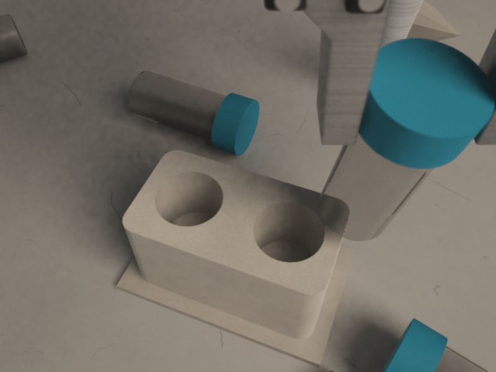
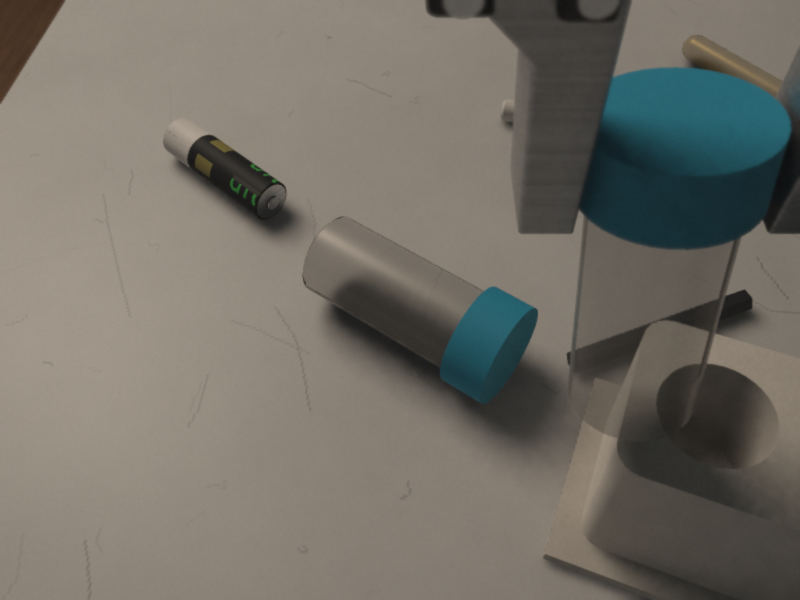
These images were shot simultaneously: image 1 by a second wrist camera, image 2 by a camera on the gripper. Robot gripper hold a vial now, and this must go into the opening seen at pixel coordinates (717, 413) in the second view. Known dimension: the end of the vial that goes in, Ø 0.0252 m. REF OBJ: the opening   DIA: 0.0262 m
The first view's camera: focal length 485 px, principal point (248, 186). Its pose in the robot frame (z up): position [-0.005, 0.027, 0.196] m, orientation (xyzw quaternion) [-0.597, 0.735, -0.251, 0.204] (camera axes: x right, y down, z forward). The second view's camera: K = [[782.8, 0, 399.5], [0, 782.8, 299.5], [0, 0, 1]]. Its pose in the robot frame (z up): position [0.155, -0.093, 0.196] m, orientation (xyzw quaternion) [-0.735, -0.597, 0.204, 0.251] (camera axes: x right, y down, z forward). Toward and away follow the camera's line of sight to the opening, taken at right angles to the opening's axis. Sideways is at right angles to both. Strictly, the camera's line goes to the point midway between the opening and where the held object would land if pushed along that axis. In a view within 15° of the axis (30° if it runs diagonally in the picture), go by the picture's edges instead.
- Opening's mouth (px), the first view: (288, 230)
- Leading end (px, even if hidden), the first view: (353, 209)
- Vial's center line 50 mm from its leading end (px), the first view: (407, 123)
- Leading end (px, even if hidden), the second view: (630, 394)
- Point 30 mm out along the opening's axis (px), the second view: (768, 334)
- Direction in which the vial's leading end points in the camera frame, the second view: [0.09, 0.72, 0.69]
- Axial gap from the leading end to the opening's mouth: 11.3 mm
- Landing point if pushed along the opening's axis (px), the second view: (617, 420)
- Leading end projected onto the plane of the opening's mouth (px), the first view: (348, 226)
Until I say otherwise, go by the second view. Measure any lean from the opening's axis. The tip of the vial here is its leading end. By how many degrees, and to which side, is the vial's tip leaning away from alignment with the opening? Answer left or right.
9 degrees, right
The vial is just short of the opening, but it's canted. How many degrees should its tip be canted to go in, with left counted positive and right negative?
+9°
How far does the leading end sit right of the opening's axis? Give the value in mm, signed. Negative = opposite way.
-17.1
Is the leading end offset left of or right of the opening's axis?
Left
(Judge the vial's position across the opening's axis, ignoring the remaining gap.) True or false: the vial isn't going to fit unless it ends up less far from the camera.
False
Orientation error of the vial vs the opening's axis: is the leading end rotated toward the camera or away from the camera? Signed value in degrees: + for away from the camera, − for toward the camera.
-4
